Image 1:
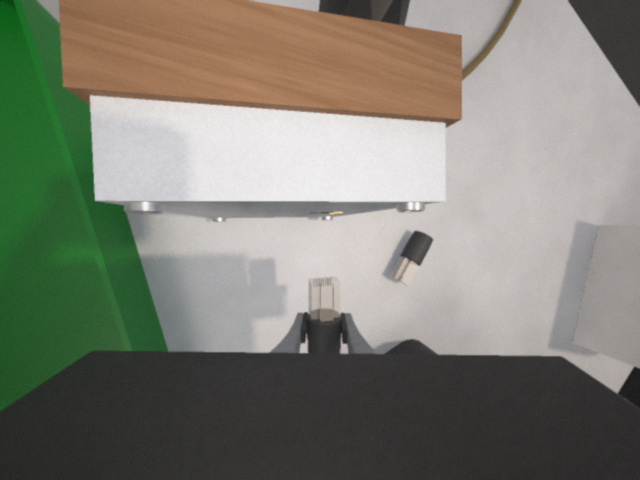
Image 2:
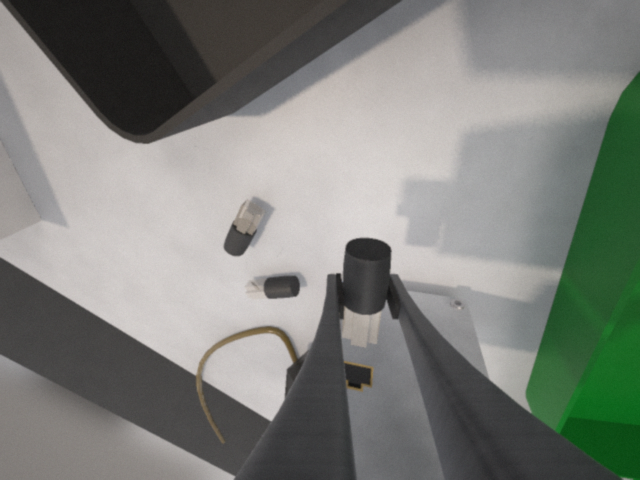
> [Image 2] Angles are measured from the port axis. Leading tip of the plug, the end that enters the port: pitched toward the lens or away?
Toward the lens
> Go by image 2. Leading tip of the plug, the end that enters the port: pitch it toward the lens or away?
Away
